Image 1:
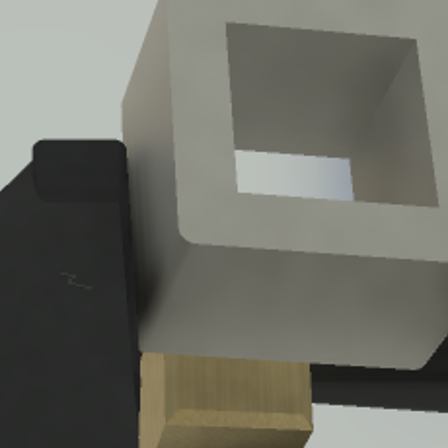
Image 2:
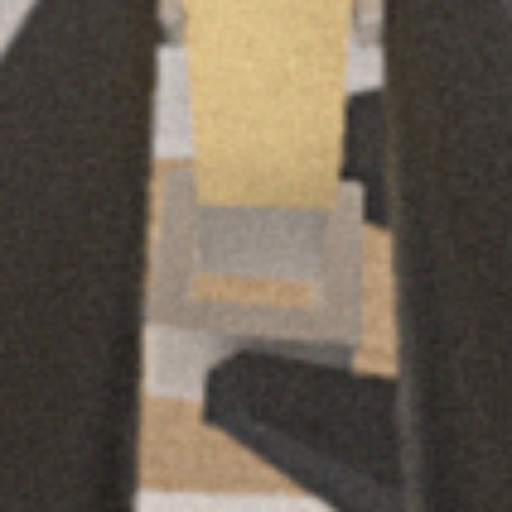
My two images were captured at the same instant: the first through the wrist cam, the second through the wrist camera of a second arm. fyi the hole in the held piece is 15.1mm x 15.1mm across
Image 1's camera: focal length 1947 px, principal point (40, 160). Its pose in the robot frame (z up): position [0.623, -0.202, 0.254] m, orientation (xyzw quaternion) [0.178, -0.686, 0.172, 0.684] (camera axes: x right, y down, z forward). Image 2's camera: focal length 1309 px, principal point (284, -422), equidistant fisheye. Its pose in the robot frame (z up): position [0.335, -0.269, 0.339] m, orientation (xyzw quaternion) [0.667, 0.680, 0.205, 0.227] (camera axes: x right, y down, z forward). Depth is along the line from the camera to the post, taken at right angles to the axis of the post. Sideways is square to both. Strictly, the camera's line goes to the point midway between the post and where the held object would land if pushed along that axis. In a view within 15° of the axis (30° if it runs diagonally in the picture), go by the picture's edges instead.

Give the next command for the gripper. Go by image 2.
Swing the held piece's back end 4° to the right and 5° away from the viewer, pivoting on its leading end. Shift the held piece 1.1 mm to the right and 1.3 mm toward the viewer. Then slide it straight on.
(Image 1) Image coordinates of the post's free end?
(238, 353)
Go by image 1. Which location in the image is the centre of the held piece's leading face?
(269, 229)
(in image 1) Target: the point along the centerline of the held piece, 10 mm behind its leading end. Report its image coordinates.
(302, 166)
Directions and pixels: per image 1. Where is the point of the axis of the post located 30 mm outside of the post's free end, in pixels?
(301, 204)
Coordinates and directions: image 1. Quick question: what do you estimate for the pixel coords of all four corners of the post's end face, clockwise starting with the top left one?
(176, 294), (297, 299), (303, 414), (178, 408)
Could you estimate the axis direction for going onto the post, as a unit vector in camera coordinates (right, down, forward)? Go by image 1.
[-0.07, 0.48, 0.88]
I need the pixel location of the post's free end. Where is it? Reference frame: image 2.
(269, 157)
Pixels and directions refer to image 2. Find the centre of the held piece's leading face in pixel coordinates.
(259, 251)
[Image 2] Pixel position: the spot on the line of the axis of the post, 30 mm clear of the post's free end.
(268, 287)
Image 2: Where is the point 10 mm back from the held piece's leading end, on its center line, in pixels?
(254, 294)
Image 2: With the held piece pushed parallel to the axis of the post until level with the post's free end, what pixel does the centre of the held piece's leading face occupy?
(258, 147)
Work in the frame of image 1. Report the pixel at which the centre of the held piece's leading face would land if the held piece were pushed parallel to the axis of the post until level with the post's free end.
(224, 341)
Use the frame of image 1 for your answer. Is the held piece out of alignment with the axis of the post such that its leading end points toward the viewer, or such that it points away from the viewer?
Toward
